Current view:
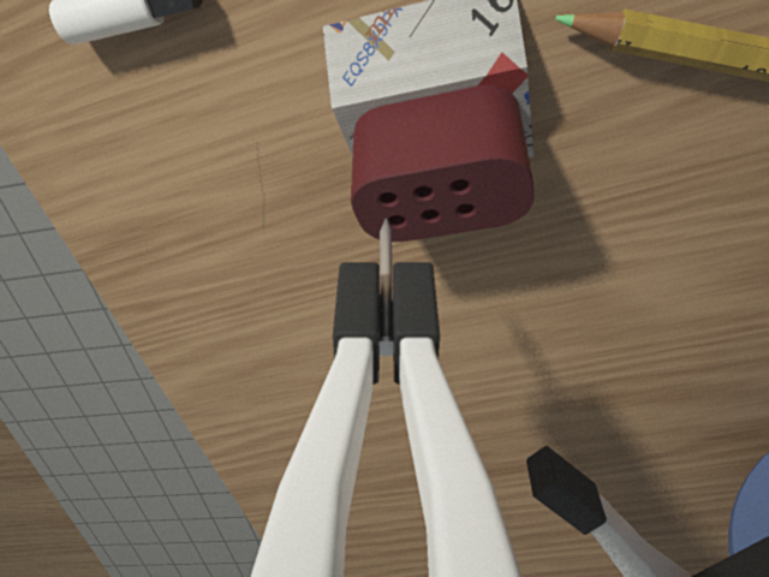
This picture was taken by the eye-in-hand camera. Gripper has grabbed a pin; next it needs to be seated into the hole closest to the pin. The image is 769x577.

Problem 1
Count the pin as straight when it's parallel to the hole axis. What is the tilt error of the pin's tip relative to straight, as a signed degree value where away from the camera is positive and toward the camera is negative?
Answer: +4°
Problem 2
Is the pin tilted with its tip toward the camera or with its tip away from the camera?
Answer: It's tilted 4° with its tip away from the camera.
